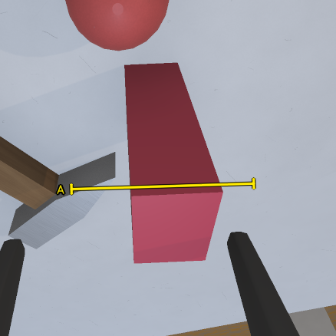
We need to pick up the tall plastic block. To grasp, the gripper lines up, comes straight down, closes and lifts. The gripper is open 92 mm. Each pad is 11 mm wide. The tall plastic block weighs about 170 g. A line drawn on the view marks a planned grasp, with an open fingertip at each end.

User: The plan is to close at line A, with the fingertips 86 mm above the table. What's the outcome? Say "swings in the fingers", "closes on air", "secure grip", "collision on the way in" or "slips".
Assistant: secure grip
